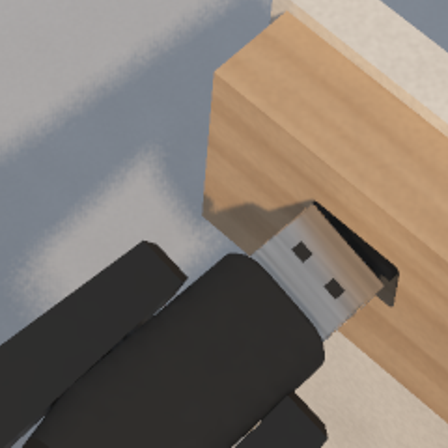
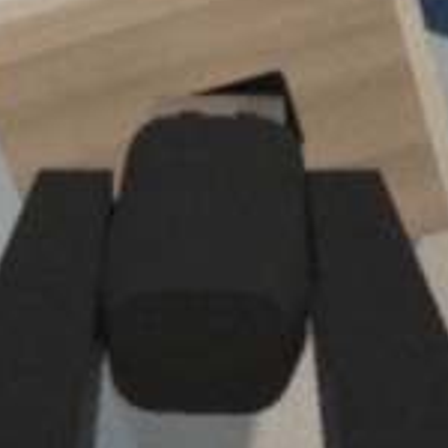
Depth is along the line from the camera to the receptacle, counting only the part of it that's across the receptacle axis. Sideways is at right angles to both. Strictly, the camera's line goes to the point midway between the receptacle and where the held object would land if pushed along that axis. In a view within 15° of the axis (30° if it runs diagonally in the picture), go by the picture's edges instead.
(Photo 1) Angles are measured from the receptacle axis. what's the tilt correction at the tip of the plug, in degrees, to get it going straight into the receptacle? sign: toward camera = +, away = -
+2°
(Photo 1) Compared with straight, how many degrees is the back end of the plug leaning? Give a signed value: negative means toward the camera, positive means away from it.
-2°
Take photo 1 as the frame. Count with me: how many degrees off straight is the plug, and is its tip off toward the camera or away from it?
2 degrees, away from the camera.
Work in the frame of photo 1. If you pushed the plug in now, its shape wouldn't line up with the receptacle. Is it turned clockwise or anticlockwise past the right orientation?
It's turned clockwise past it.
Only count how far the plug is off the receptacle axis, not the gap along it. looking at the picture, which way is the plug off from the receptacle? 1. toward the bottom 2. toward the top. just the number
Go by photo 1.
2
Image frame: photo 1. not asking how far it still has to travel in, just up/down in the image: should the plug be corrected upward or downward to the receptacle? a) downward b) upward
a
